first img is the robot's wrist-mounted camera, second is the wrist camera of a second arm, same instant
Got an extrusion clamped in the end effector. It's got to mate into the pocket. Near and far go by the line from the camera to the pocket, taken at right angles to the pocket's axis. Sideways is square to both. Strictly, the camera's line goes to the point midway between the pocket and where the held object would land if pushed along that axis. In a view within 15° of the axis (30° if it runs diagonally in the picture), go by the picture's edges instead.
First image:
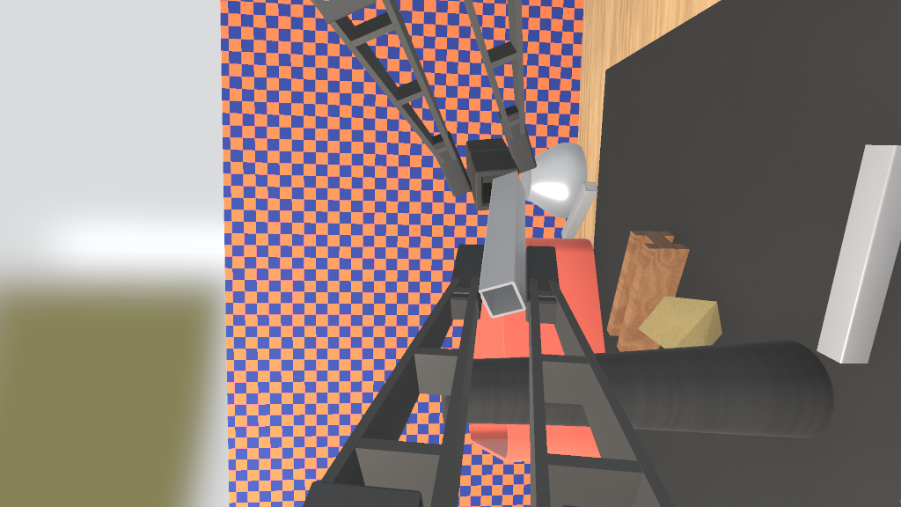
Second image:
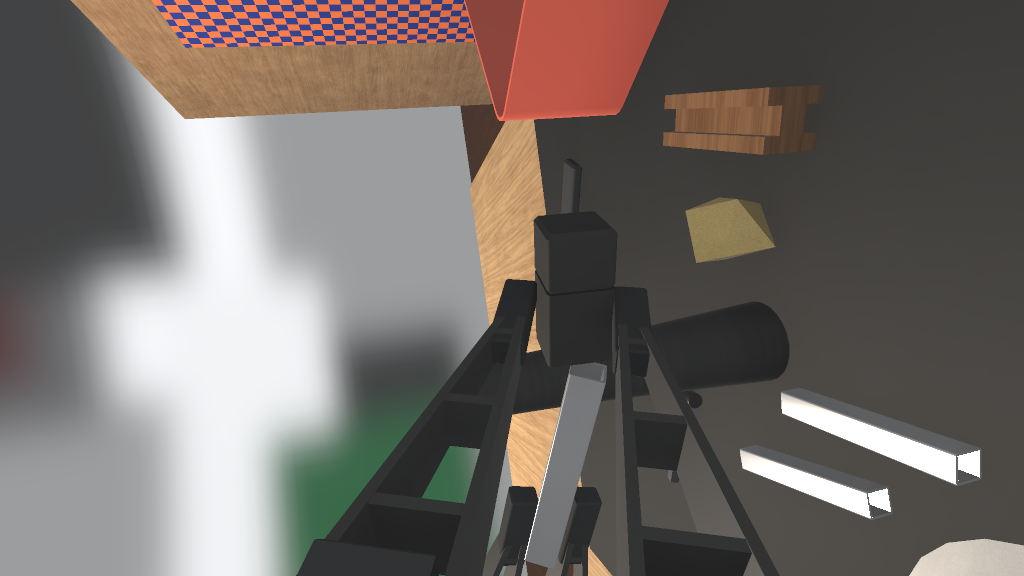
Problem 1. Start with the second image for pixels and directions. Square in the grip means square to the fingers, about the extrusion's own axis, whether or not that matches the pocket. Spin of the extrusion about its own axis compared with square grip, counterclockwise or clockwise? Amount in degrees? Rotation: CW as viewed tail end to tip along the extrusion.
Counterclockwise, 21°

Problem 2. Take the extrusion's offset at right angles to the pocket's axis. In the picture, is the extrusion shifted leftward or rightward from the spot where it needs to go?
It's shifted rightward.

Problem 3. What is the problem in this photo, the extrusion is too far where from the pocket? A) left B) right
B

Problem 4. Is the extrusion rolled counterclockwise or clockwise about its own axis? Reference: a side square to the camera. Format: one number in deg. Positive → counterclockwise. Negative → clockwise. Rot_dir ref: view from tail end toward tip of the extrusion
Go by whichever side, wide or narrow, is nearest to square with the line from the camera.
-3

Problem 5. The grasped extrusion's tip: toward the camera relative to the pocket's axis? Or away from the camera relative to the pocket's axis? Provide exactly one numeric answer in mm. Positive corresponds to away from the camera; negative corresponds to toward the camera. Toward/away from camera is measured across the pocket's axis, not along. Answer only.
-2.7

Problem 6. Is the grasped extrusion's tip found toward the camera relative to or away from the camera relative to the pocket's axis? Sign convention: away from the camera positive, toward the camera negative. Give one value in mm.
-2.7

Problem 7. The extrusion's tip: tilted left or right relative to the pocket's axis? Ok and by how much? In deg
Right, 11°

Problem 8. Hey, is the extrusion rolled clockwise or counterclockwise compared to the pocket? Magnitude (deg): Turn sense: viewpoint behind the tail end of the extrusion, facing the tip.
Counterclockwise, 21°

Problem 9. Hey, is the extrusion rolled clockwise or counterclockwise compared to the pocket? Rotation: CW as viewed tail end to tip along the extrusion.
Counterclockwise

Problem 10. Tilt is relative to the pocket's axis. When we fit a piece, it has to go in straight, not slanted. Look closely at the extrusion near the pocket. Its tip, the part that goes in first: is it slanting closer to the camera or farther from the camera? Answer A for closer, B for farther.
B

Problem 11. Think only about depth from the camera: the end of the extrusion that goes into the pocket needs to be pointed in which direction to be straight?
Toward the camera
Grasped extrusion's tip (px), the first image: (509, 186)
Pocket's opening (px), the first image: (497, 190)
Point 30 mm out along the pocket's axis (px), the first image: (511, 227)
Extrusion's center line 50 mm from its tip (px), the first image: (504, 258)
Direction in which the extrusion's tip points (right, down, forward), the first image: [0.13, -0.55, 0.83]
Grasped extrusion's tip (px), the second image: (588, 369)
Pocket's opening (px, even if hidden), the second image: (572, 348)
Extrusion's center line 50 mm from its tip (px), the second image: (553, 506)
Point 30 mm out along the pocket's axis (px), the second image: (571, 433)
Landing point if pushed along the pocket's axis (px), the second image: (589, 353)
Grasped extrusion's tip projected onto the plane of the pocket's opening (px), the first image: (506, 180)
